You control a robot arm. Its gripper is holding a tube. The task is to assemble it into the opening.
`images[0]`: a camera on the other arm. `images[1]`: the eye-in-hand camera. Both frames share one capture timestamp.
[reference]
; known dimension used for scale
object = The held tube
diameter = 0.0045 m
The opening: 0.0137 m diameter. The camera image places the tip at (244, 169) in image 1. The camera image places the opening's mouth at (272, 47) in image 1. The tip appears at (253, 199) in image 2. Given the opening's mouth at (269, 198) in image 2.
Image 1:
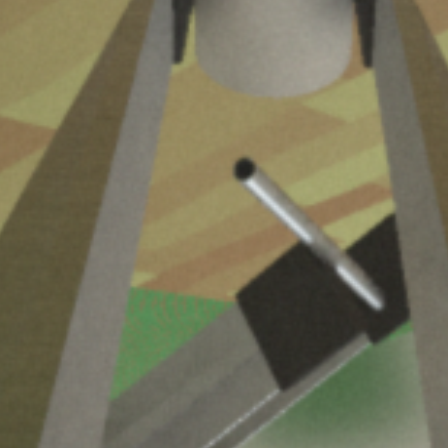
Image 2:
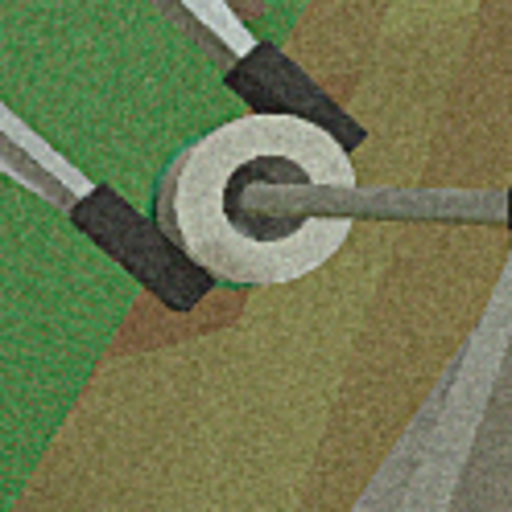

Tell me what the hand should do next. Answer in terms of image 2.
Tilt the tube's rear end 34° left and 3° up in the image, pivoting on its tip. Shift the tube 6 mm right. Then slide it straight in.
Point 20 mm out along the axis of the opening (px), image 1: (270, 142)
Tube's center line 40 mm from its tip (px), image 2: (484, 208)
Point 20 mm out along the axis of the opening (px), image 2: (292, 192)
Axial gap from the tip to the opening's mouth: 23 mm
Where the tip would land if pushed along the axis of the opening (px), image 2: (230, 205)
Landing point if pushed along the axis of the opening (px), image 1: (244, 58)
